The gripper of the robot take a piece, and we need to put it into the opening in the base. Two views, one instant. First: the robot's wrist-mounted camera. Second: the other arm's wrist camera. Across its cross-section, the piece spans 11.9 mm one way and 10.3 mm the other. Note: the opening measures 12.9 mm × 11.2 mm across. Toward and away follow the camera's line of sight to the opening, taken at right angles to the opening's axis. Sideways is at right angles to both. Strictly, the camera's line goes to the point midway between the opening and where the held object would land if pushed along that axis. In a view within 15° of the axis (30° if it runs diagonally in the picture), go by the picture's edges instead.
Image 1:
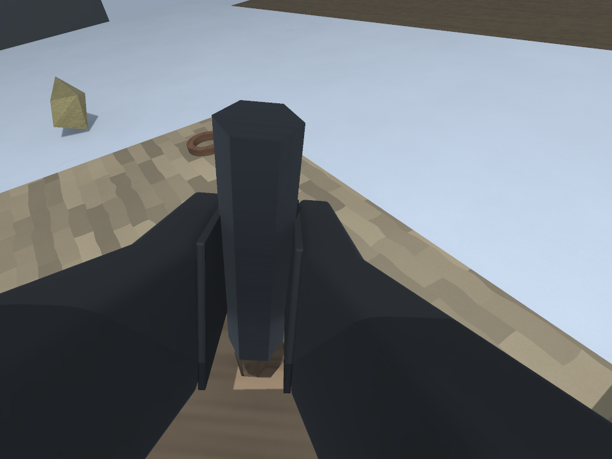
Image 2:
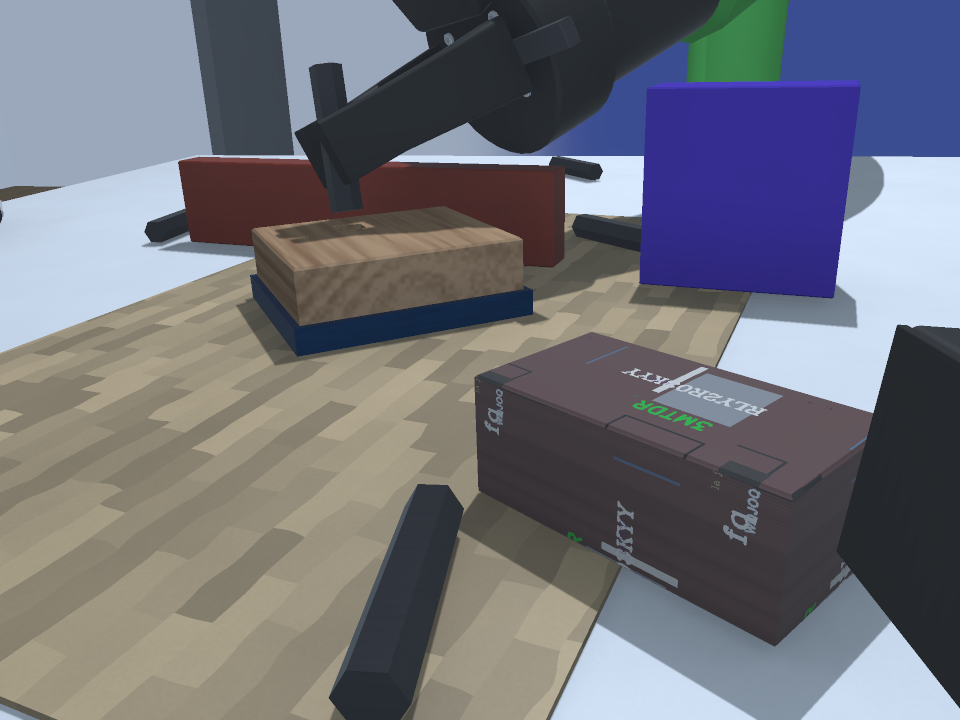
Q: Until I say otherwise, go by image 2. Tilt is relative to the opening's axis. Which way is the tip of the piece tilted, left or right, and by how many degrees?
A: Right, 3.5 degrees
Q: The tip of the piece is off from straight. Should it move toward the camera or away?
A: away
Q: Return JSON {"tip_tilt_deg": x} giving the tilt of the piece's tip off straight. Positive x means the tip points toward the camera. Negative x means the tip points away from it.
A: {"tip_tilt_deg": 11.3}
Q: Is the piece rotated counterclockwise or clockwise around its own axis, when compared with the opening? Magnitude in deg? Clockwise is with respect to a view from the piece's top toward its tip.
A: Counterclockwise, 7.7°
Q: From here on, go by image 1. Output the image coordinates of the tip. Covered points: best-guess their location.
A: (255, 338)
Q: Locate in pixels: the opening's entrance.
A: (261, 353)
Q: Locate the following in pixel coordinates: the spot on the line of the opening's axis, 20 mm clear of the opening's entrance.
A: (241, 298)
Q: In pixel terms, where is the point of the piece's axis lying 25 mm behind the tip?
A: (257, 260)
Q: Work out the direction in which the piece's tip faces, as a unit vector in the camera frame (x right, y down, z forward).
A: [-0.09, 0.74, 0.67]
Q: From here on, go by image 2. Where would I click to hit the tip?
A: (347, 210)
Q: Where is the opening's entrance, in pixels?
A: (348, 227)
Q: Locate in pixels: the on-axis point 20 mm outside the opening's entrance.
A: (343, 172)
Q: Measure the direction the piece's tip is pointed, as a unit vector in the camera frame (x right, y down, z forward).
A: [0.12, 0.98, 0.18]
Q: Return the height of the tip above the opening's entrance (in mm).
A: 6.1 mm
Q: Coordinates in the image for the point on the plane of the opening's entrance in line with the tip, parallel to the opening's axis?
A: (348, 227)
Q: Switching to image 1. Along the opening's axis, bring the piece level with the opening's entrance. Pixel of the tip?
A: (261, 353)
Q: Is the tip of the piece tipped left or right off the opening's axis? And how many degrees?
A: Left, 10.5°
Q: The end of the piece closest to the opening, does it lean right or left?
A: It leans left.
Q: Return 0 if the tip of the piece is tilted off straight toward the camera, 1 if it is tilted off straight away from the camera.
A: 1
